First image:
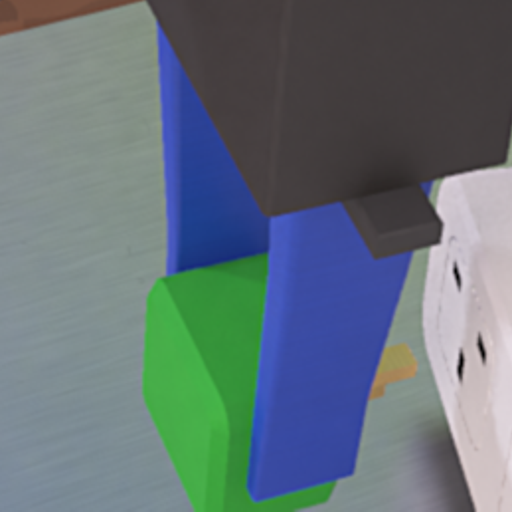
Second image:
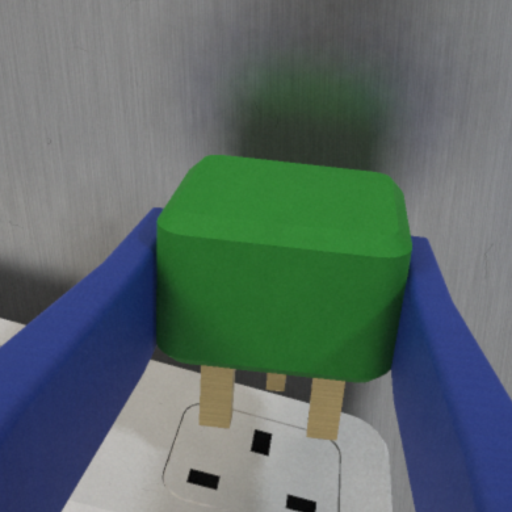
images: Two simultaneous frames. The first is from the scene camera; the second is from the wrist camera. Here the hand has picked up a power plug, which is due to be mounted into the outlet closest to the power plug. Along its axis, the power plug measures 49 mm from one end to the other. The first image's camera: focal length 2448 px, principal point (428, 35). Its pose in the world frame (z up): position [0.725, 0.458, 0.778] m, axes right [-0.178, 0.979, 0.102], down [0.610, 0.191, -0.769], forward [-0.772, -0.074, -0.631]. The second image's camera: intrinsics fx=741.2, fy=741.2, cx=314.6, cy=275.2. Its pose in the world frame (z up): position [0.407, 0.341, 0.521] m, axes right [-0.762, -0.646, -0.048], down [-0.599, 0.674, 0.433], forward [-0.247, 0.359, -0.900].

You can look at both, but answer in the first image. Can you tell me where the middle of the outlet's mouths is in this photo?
(464, 342)
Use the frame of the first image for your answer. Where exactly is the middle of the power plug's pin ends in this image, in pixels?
(386, 353)
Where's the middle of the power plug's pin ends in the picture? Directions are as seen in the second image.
(273, 401)
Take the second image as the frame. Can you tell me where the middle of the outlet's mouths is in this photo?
(257, 463)
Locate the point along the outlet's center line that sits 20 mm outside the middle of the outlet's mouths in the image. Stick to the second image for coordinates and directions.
(281, 394)
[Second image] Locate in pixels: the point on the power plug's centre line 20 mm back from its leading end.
(280, 322)
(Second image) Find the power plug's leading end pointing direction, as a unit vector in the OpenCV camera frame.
[-0.10, 0.89, 0.44]
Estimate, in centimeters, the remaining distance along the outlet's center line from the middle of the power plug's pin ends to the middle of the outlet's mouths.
1.78 cm
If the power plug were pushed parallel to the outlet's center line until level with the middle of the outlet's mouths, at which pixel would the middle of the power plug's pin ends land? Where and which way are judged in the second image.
(252, 462)
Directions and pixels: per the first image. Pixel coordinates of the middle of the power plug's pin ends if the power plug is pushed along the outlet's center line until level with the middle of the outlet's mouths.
(465, 345)
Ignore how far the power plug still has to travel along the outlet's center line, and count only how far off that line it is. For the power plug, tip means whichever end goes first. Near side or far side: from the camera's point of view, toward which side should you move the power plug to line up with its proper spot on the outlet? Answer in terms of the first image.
Far side
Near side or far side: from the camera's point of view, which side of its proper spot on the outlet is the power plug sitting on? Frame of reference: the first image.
Near side
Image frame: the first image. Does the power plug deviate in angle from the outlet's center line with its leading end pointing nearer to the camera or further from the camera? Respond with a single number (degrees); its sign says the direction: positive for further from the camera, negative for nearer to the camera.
8
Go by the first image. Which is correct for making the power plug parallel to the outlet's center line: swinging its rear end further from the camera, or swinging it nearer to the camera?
Further
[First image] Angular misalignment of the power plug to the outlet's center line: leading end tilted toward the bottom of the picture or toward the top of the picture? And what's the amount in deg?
Up, 8 degrees
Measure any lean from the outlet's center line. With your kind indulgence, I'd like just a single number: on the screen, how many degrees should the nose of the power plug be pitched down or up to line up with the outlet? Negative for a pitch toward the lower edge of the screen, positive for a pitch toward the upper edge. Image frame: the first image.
-8°
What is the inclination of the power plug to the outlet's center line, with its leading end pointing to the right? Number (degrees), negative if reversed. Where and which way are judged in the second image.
11
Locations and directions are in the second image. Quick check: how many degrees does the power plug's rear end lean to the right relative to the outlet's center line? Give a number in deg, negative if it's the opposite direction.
-11
